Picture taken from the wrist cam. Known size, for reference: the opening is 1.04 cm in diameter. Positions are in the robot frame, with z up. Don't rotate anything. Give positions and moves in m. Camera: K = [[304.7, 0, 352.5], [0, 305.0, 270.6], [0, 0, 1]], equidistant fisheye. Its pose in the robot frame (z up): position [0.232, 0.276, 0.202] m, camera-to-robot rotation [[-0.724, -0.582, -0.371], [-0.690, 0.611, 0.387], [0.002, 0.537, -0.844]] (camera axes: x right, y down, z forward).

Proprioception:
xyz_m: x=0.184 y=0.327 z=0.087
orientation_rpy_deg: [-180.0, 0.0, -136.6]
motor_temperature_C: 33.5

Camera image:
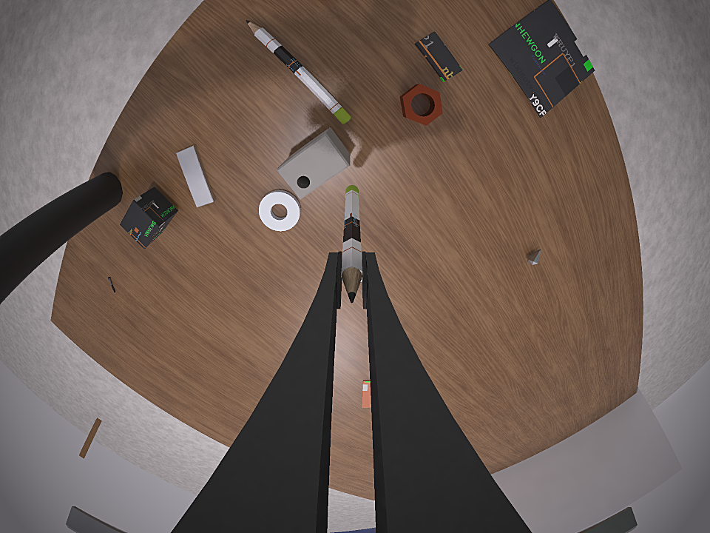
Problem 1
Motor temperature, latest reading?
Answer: 33.5 C
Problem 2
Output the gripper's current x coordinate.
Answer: 0.184 m
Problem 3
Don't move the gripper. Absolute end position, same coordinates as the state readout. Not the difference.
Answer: x=0.184 y=0.327 z=0.087
